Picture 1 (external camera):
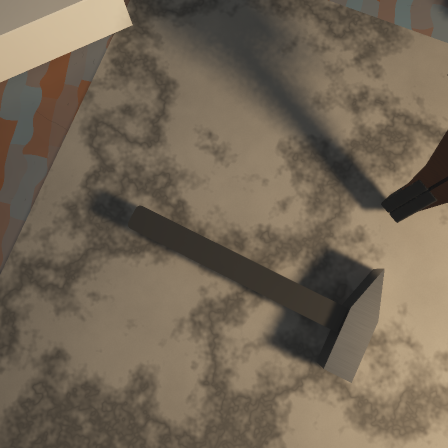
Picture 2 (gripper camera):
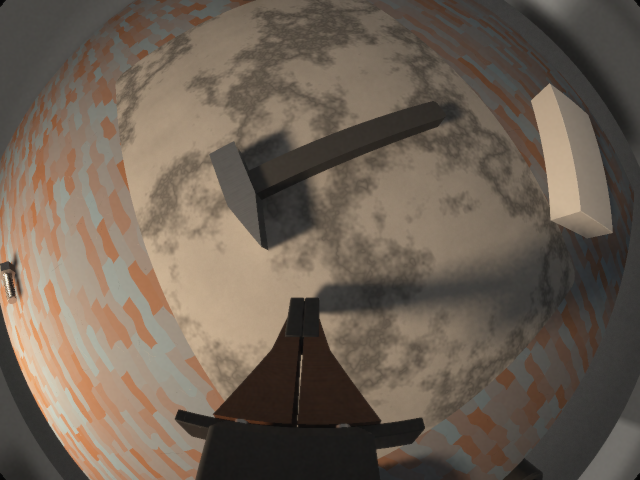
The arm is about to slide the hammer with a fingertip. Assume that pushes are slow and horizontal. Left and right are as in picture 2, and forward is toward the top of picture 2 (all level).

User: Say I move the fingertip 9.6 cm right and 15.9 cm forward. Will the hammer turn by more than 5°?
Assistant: Yes.
